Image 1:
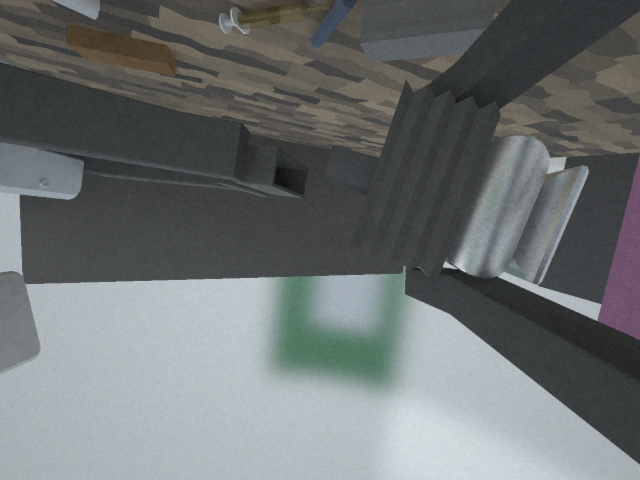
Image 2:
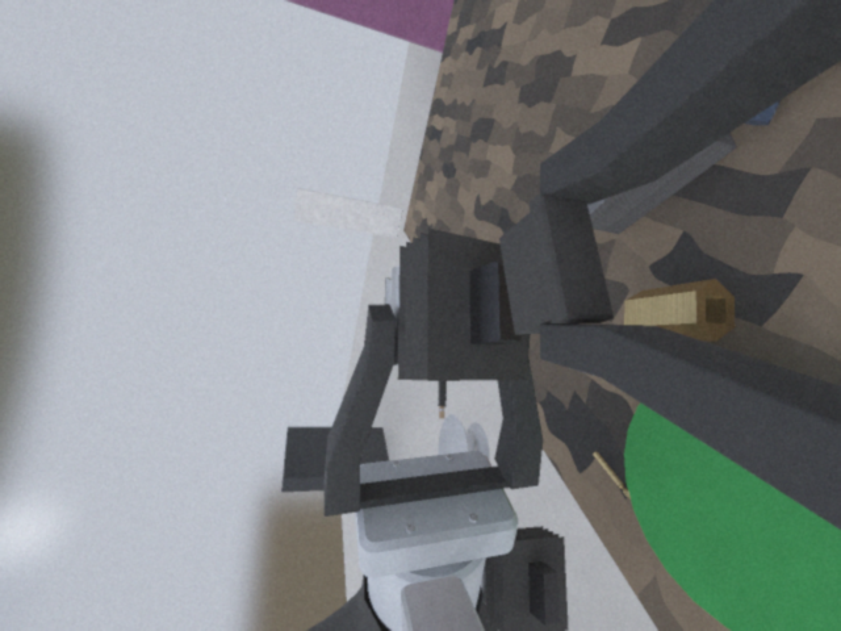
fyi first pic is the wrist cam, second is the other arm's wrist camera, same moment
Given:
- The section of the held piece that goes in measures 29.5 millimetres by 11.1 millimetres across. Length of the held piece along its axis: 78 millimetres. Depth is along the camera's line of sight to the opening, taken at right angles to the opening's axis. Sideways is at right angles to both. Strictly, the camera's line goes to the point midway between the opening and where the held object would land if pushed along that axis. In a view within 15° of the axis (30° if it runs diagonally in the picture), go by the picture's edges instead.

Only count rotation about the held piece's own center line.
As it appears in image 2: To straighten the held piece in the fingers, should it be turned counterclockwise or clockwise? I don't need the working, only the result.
counterclockwise
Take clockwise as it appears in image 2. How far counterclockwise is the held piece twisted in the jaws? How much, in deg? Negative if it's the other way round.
-4
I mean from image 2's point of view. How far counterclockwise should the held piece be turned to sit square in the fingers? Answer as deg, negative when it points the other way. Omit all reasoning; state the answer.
+4
